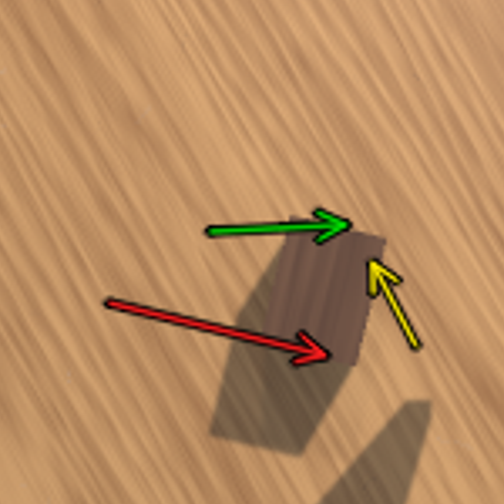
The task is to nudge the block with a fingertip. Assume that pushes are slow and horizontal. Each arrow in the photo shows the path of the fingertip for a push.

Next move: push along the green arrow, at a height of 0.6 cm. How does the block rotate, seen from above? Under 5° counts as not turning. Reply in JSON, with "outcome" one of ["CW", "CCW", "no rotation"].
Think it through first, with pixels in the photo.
The push goes from (210, 231) to (345, 224).
In the photo, it goes mostly right.
The center of mass is at (323, 292).
The push's line passes above the center of mass.
Pushing right, above the center of mass, turns it clockwise.
Answer: {"outcome": "CW"}
